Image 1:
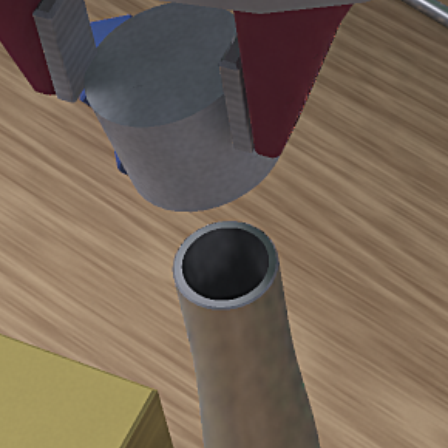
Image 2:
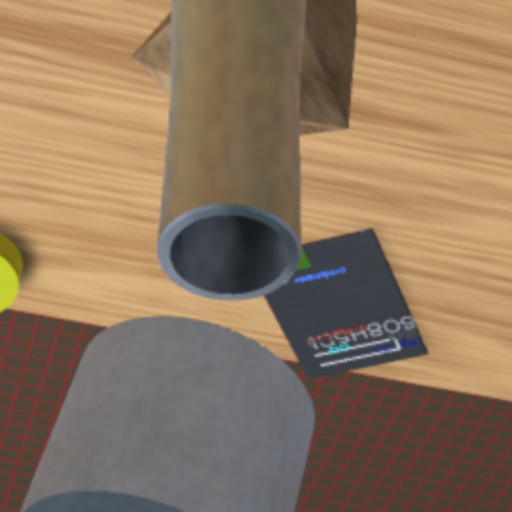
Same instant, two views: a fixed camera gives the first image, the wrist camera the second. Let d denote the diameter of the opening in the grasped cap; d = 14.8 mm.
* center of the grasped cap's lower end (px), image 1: (207,149)
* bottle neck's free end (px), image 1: (225,263)
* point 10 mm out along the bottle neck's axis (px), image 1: (216,217)
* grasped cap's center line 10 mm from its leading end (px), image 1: (180,93)
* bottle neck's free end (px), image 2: (229,255)
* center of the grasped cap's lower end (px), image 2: (197,394)
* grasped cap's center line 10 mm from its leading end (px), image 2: (161,506)
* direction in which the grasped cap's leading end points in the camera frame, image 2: [0.21, -0.59, 0.78]
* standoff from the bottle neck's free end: 17.6 mm
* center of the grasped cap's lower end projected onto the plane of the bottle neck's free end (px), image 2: (206,224)
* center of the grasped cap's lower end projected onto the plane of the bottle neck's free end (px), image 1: (224,233)
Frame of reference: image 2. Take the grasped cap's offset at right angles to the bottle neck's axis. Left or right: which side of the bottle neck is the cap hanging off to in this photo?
left
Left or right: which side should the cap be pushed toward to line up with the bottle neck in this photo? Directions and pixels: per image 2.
right
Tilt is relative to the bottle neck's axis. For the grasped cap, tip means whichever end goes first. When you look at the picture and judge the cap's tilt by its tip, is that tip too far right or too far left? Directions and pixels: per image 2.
The tip is too far right.
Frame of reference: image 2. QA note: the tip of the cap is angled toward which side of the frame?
Right
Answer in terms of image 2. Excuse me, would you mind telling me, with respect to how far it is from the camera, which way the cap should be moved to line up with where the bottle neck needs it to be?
Farther from the camera
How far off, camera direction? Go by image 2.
3.9 mm too close to the camera.
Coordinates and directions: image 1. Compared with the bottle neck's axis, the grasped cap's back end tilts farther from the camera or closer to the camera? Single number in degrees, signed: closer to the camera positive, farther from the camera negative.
-7
